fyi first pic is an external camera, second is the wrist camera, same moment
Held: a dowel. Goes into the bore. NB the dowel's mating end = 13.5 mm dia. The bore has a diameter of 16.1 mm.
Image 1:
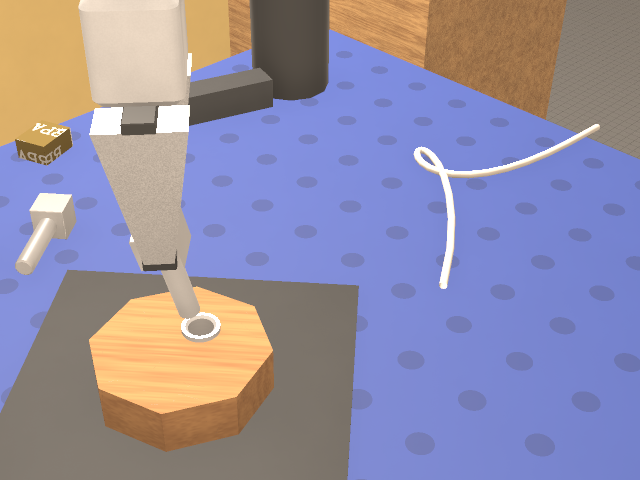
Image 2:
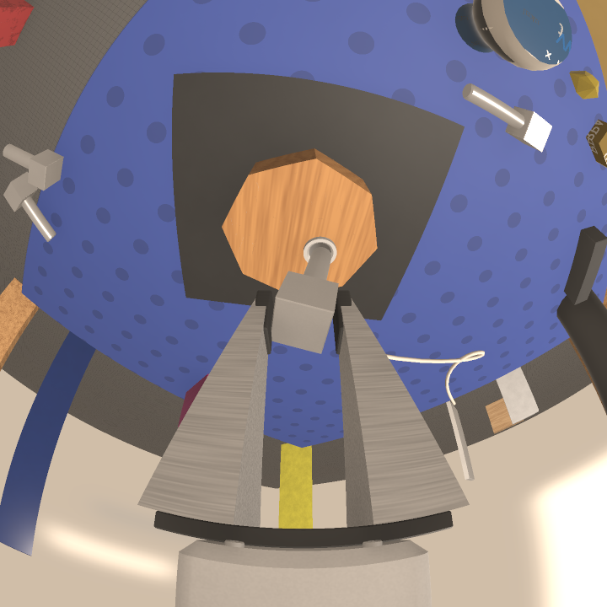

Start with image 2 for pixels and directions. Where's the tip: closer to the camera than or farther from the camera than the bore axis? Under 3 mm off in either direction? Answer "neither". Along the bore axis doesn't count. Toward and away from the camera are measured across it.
closer
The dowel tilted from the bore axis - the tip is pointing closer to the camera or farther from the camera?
farther
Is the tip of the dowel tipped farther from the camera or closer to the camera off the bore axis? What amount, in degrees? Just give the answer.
11° farther
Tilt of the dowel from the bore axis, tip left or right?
right
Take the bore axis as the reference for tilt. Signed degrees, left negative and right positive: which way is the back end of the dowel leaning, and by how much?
-9°
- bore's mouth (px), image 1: (200, 325)
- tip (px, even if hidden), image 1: (189, 311)
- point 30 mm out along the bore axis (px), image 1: (197, 287)
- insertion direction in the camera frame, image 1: [-0.01, 0.81, 0.59]
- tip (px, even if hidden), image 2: (321, 255)
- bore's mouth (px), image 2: (320, 253)
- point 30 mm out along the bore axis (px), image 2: (322, 279)
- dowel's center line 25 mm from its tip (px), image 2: (316, 272)
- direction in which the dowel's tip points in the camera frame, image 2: [0.18, -0.55, 0.82]
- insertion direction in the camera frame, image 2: [0.00, -0.69, 0.72]
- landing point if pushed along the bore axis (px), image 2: (320, 246)
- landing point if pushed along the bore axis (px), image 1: (191, 325)
